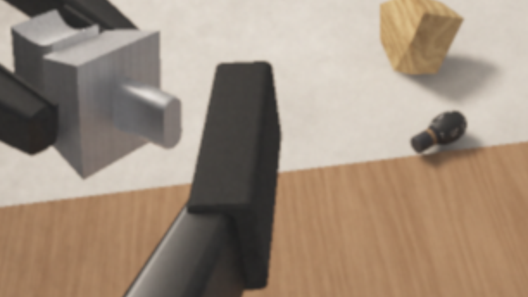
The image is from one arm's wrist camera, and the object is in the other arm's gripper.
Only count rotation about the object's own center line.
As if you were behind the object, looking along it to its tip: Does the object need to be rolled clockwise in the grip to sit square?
yes

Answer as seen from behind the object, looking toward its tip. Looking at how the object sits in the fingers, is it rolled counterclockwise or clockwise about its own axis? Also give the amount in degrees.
counterclockwise, 13°

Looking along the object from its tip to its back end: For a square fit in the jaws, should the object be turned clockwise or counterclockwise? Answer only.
counterclockwise
